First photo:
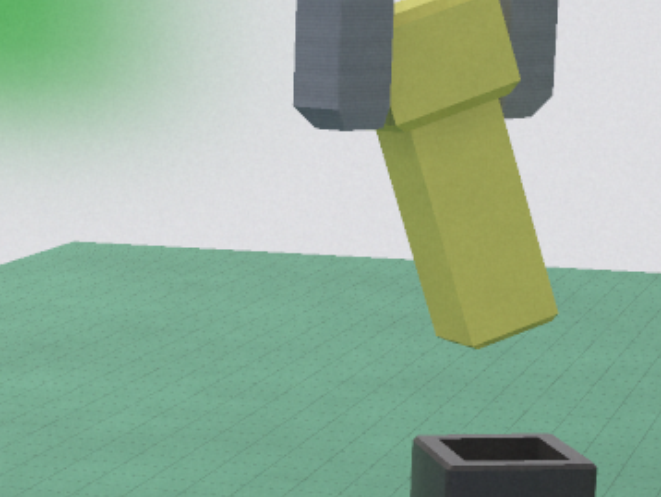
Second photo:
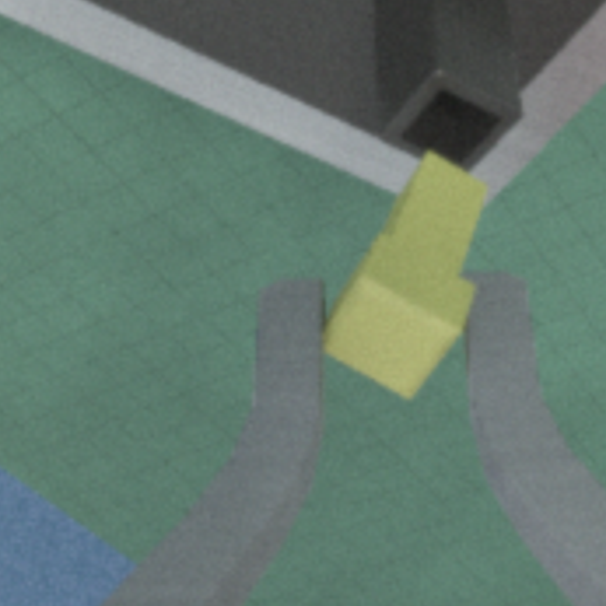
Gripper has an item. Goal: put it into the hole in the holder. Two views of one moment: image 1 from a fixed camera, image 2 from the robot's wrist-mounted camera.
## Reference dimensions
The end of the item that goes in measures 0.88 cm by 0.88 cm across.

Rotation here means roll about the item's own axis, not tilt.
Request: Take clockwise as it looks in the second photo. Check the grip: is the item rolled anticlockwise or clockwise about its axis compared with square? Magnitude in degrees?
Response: clockwise, 29 degrees
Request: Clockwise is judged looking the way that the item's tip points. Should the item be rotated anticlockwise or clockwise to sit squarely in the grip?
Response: anticlockwise
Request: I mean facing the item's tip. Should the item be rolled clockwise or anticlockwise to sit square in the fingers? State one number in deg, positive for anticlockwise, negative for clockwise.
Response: -29
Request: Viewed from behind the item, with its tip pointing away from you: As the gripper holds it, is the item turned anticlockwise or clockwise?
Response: clockwise
